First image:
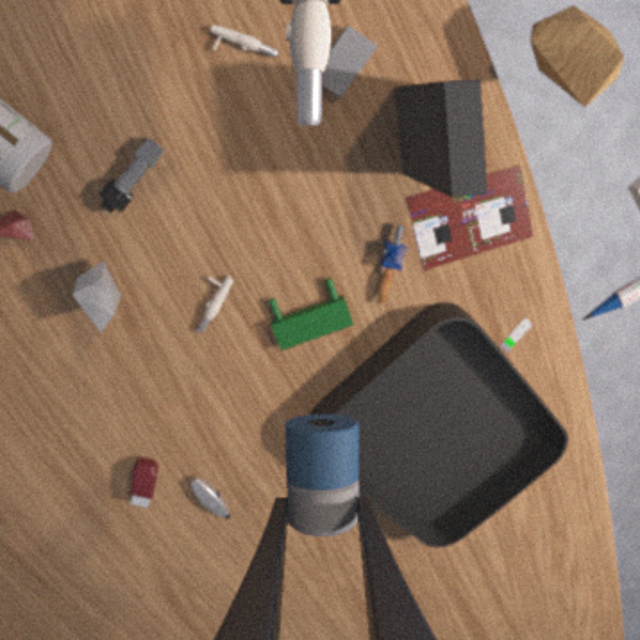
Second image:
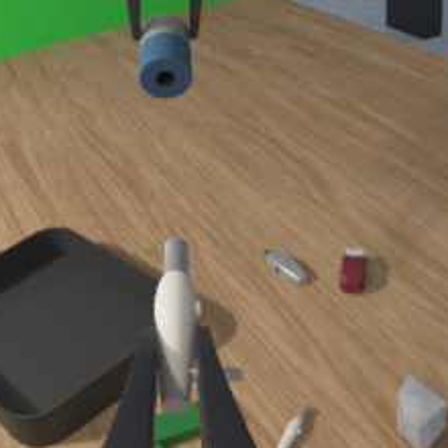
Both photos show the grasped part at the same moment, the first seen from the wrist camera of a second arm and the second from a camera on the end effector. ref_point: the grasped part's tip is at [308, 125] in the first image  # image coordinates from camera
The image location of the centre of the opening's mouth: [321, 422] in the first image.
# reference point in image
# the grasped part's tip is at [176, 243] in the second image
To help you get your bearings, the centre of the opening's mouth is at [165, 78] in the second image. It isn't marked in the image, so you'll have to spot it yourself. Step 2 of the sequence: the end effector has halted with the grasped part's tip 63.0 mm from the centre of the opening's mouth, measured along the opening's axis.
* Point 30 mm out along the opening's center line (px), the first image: [319, 282]
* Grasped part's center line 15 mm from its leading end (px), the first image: [309, 55]
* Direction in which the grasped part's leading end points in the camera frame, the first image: [-0.02, 0.95, 0.30]
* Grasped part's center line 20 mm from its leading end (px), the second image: [176, 309]
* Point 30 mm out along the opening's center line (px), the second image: [166, 150]
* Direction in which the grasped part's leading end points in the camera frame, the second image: [0.00, -0.57, 0.82]
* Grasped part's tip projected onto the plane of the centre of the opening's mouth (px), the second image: [172, 70]
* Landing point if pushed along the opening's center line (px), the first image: [311, 426]

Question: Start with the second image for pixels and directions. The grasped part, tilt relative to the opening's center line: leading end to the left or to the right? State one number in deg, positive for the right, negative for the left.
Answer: 1.3

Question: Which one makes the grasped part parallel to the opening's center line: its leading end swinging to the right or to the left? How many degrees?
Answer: 1.3° left

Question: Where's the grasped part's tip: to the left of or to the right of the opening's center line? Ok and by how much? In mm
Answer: 2 mm right

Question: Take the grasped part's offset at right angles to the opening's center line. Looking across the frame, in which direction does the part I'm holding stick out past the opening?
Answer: To the right.

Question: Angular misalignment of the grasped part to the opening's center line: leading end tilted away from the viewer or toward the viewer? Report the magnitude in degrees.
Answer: 11.0° away

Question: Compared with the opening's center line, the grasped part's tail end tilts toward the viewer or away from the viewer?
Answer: Toward

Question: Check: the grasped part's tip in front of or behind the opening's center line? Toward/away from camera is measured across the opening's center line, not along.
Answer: In front

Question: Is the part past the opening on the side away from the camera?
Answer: No

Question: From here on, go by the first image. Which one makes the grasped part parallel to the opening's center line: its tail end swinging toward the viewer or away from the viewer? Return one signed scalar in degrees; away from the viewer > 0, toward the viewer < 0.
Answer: 11.0

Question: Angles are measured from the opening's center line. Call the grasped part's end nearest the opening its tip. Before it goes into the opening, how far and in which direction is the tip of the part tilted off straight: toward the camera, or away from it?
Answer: 11.0° away from the camera
